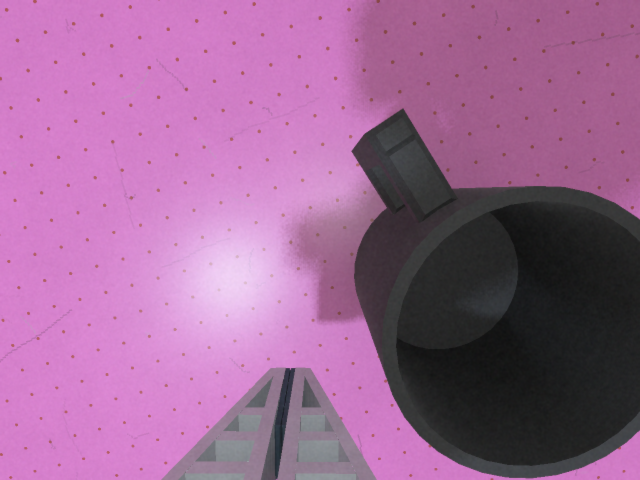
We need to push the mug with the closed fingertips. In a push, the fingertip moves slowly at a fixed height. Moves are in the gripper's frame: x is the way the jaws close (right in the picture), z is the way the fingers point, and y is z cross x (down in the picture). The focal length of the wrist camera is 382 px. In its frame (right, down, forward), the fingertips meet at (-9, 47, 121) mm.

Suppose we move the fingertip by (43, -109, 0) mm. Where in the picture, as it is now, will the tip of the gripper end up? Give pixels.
(442, 22)

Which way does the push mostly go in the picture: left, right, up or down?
up

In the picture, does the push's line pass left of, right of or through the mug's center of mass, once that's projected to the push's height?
Left of it

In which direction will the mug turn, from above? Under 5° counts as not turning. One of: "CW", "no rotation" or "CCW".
CW

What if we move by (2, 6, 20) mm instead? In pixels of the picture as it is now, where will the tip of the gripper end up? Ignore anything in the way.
(300, 375)

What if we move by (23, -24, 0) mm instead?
(365, 314)
